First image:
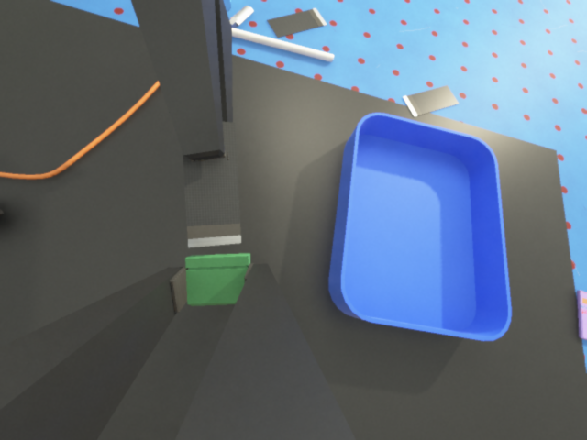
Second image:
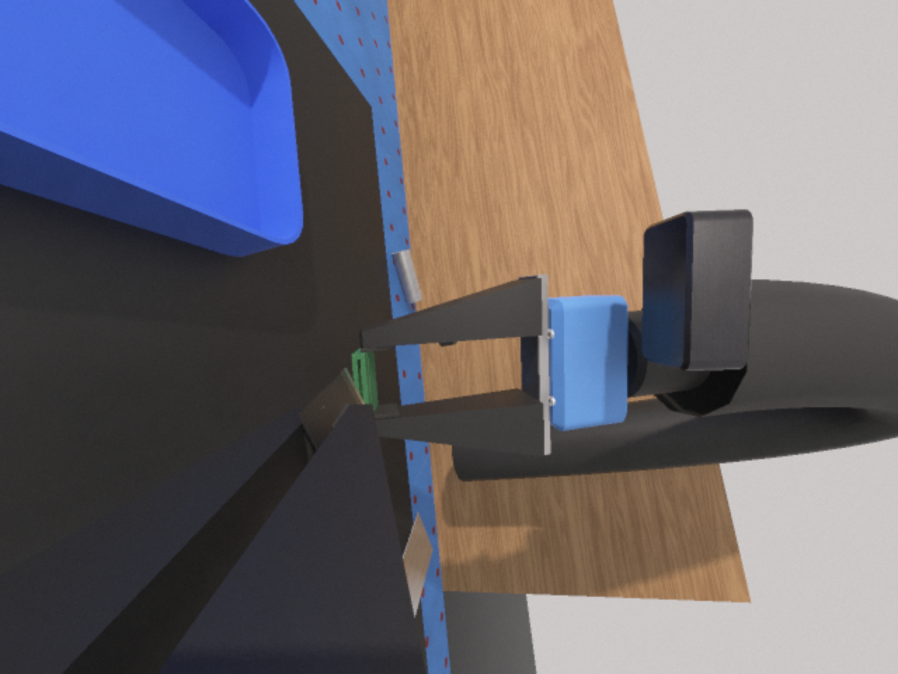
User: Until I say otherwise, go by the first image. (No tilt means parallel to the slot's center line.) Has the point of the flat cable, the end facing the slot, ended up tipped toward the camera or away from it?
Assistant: Away from it
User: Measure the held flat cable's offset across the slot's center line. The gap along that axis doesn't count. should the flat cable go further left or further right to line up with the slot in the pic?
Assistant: further right
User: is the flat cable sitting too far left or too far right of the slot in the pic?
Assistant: too far left
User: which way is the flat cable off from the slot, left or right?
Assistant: left
